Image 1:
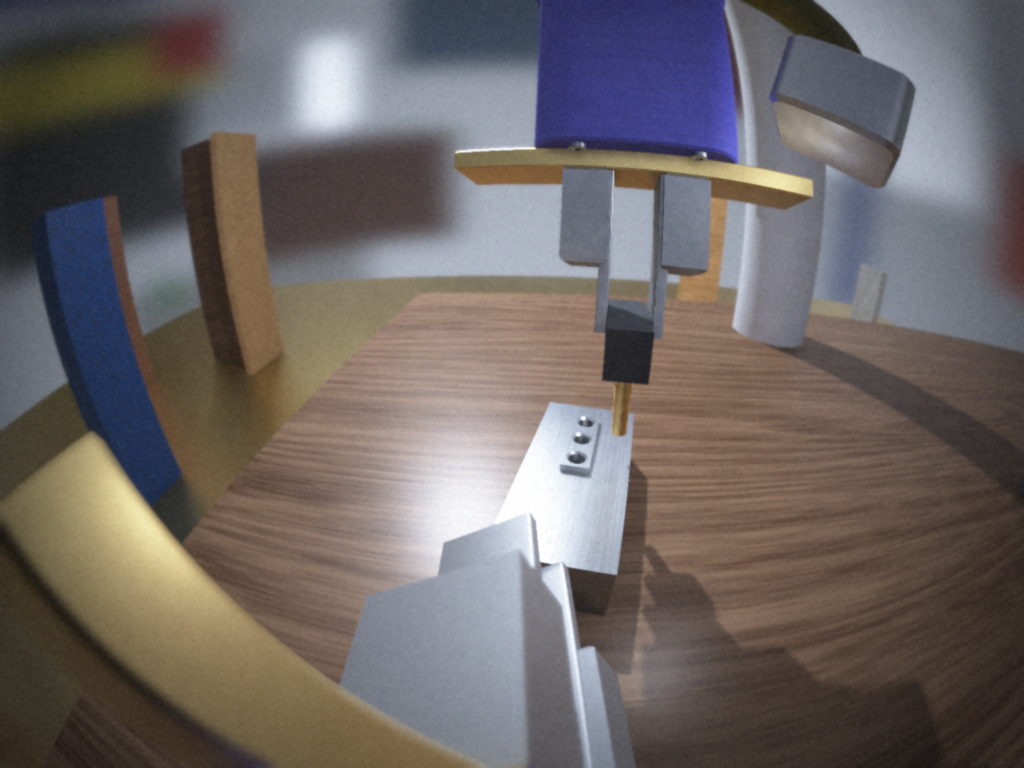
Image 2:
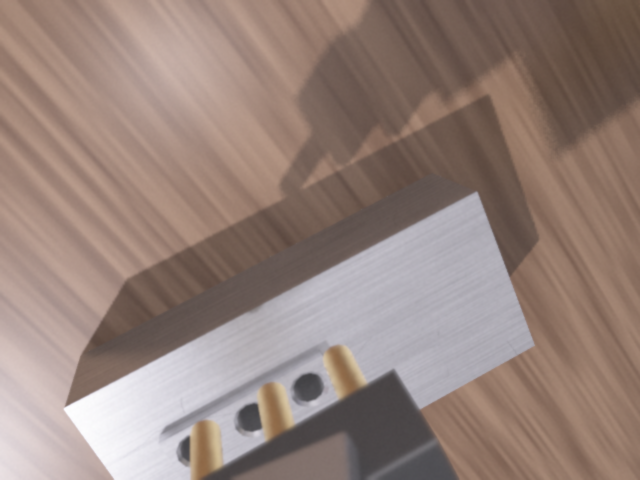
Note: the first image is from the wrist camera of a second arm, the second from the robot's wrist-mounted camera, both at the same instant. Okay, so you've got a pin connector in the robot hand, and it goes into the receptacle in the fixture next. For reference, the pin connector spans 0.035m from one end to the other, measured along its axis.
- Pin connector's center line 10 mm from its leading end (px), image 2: [280, 431]
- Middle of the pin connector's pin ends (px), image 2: [271, 395]
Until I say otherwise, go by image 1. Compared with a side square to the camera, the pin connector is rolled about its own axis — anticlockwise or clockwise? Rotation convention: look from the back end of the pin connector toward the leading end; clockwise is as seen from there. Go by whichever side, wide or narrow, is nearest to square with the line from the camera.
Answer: Anticlockwise
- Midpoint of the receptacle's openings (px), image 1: [581, 438]
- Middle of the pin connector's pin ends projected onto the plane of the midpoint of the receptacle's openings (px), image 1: [613, 454]
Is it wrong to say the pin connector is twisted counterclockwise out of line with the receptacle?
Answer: No
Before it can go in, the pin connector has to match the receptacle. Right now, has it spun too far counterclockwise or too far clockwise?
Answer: counterclockwise
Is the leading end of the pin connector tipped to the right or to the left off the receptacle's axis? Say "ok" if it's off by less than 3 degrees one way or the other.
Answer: ok
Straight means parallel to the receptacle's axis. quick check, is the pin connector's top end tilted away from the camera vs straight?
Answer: yes
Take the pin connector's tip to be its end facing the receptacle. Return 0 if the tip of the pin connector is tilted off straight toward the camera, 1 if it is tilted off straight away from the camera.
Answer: 0
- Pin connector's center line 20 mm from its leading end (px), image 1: [624, 358]
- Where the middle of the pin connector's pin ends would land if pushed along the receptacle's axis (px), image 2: [257, 350]
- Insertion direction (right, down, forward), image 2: [-0.23, -0.26, 0.94]
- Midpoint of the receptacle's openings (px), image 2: [253, 419]
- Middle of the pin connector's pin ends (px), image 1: [619, 414]
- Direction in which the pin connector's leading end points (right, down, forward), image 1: [0.02, 0.91, 0.41]
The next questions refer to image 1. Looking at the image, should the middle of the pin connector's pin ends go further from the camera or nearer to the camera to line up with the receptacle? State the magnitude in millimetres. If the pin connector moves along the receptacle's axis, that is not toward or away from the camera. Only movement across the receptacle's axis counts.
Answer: 7.6 mm further
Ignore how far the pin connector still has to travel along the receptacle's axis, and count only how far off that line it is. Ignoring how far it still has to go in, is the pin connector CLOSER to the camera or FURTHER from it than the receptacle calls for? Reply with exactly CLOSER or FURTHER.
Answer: CLOSER
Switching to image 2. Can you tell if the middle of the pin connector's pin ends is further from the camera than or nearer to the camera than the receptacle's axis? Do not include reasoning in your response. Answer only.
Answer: Nearer
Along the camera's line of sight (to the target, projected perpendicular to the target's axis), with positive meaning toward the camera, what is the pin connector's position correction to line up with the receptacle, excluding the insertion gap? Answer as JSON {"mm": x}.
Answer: {"mm": -13.7}
